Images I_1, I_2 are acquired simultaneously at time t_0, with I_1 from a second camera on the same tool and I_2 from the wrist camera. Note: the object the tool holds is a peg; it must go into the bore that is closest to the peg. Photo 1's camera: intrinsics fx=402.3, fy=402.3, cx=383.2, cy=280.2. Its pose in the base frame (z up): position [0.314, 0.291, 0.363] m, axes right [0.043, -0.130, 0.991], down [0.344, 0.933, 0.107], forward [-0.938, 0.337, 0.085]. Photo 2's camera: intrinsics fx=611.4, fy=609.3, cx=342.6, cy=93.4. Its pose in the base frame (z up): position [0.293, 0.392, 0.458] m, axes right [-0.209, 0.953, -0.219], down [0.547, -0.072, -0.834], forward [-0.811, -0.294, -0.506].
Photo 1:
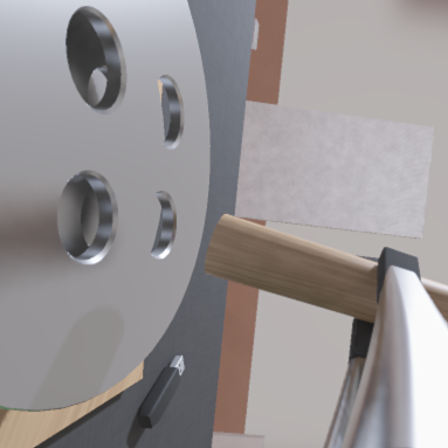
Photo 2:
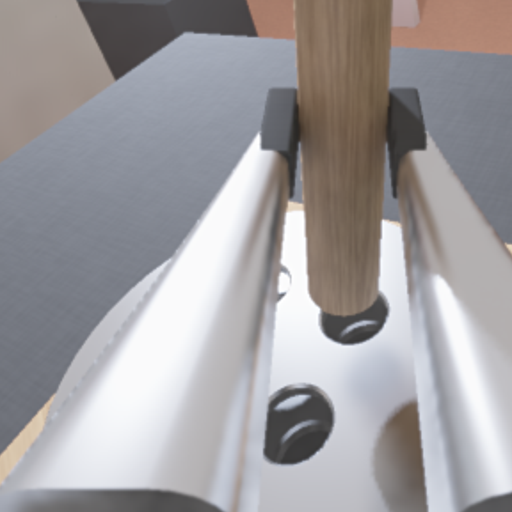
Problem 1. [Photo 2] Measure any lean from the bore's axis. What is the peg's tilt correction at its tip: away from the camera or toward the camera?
The tip needs 4° toward the camera.
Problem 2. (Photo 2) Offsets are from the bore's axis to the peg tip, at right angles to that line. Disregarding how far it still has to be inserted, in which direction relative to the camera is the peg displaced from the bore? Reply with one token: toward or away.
toward
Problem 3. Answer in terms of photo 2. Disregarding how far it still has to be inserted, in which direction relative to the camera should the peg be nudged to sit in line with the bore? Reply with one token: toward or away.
away
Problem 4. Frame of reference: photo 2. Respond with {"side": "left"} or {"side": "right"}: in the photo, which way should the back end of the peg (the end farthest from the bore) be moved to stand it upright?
{"side": "left"}
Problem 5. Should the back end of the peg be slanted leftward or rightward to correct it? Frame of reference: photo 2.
It should be slanted leftward.
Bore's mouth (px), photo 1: (161, 225)
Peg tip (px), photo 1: (217, 244)
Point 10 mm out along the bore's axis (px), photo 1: (190, 228)
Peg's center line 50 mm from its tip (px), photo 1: (353, 286)
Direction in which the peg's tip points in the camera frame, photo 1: [-0.94, -0.30, -0.19]
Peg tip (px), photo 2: (343, 285)
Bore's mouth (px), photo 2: (353, 313)
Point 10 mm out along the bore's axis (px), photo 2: (347, 293)
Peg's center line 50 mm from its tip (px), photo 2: (343, 154)
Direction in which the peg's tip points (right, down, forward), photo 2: [0.00, 0.85, 0.53]
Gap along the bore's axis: 21 mm
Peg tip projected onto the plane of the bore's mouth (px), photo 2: (357, 330)
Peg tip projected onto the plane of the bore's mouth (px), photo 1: (153, 236)
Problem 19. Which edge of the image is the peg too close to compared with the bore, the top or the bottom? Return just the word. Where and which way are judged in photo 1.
bottom
